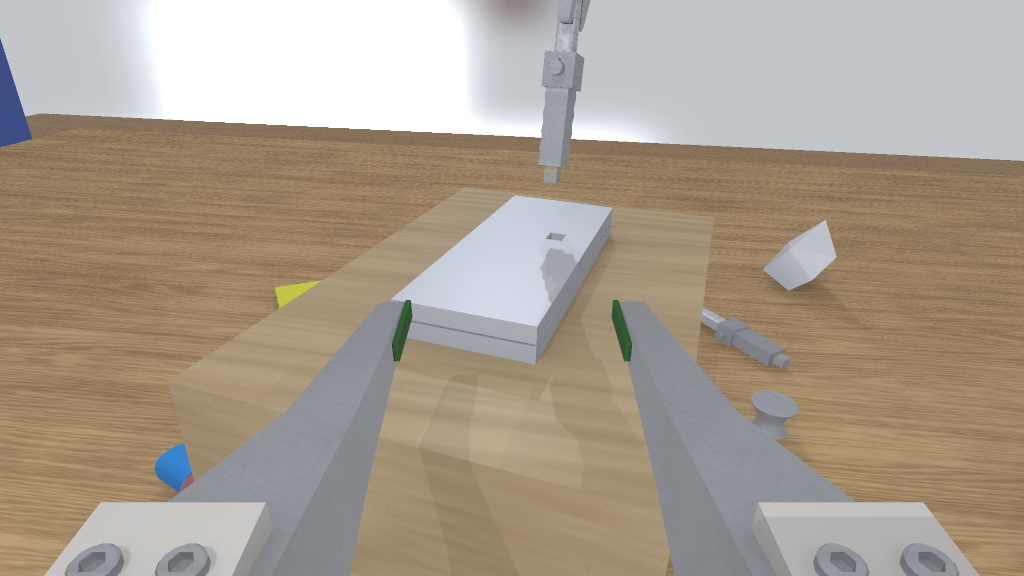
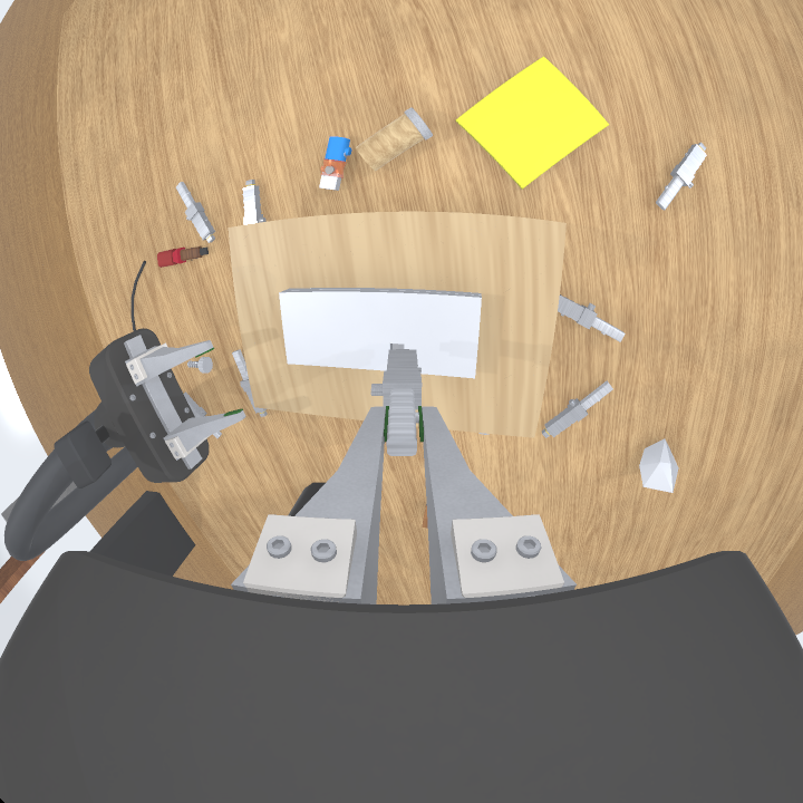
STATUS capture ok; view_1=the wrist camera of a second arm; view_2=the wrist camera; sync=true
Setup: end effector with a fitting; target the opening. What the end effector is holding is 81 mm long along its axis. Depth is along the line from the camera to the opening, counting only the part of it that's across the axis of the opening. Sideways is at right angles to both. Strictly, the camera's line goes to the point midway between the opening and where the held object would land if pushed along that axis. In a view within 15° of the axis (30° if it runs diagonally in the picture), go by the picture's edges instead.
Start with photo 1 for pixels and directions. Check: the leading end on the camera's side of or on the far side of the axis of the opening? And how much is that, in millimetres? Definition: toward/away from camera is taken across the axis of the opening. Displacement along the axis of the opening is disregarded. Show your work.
Photo 1: leading end at [551, 182], opening at [556, 236]
Photo 2: leading end at [402, 353], opening at [396, 349]
Let g be the gap along the axis, d the offset away from photo 1's camera, and s the offset to the right in photo 1
s ≈ -3.1 mm
In photo 1 it looks 21.1 mm out along the axis: 0.94 g + 0.35 d = 21.1
In photo 2 it looks 0.3 mm out along the axis: 0.4 g - 0.65 d + 0.64 s = 0.3
Solving: g = 19.3 mm, d = 8.4 mm
Answer: 8.4 mm to the far side
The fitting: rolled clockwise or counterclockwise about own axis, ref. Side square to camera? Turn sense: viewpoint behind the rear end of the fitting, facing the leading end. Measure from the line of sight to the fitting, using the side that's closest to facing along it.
Clockwise
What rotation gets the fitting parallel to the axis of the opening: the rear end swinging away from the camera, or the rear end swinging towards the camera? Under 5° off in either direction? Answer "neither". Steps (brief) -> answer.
If it were straight, the fitting would be seen about 75° from end-on
It's seen about 86° from end-on
Its rear end leans 86 - 75 = 11° away from the camera, so its leading end points towards the camera
Answer: Towards
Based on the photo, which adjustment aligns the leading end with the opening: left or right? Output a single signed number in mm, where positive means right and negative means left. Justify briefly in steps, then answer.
Leading end at [551, 182], opening at [556, 236]
Gap along the axis ≈ 19.4 mm
Pushed straight in, it lands at [549, 228]
Its miss has a component of 7.6 px left
Scale that way ≈ 2.48 px/mm
Offset = 7.6 / 2.48 = 3.1 mm
Answer: 3.1
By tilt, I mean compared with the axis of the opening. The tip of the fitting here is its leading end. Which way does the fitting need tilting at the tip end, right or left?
Right
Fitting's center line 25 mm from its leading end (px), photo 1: [558, 117]
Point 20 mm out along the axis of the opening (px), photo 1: [559, 187]
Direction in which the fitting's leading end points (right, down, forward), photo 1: [-0.09, 0.96, 0.25]
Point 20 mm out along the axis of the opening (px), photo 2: [388, 362]
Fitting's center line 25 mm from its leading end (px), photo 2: [402, 373]
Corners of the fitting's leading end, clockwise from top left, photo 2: [395, 348], [409, 348], [409, 358], [395, 358]
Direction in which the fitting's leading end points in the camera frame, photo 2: [0.00, -0.47, 0.88]
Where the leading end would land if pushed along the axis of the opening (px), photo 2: [409, 341]
